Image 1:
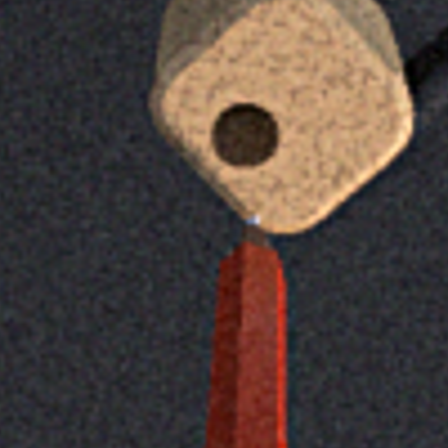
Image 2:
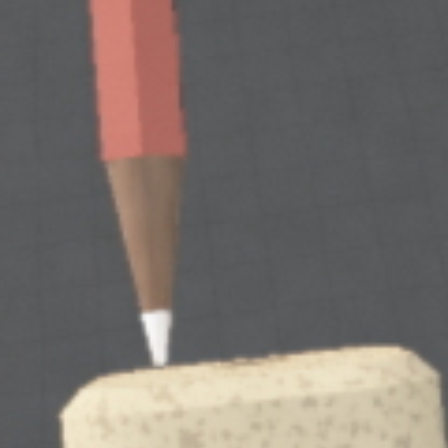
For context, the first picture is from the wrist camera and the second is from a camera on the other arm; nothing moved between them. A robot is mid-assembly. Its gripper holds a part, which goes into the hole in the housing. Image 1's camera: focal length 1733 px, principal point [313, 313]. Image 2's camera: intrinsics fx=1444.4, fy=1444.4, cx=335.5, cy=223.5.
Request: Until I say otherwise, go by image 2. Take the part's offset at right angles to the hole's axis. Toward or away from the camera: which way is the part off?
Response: Away from the camera
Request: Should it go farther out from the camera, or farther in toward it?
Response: Farther in toward the camera, 7.3 mm.
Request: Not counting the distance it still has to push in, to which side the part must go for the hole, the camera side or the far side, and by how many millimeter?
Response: To the camera side, 7.3 mm.
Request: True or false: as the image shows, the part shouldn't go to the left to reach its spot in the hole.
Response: True
